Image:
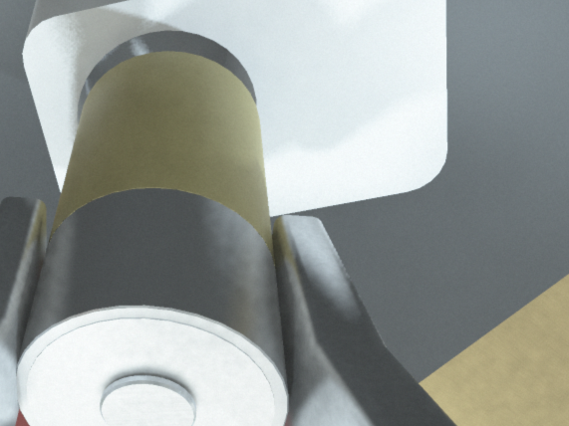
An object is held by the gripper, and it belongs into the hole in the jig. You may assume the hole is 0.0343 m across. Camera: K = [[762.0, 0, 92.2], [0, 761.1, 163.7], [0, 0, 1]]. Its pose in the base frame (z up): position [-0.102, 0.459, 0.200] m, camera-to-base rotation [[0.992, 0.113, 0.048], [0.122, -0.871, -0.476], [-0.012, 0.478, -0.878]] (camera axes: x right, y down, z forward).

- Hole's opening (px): (166, 116)
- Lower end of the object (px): (169, 130)
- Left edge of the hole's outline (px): (79, 132)
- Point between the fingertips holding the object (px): (155, 262)
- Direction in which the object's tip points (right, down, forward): [0.12, -0.58, 0.81]
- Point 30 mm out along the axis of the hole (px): (180, 197)
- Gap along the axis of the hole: 5.9 mm
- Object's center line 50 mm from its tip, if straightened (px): (198, 302)
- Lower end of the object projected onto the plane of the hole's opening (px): (166, 116)
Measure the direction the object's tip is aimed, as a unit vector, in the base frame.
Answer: [0.09, 0.13, -0.99]
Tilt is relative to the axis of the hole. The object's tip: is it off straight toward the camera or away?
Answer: Toward, by 6°.
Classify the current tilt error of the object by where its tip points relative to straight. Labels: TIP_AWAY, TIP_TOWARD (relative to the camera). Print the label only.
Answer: TIP_TOWARD
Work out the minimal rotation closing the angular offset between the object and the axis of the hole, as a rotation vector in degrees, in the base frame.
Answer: [-8, 5, 0]
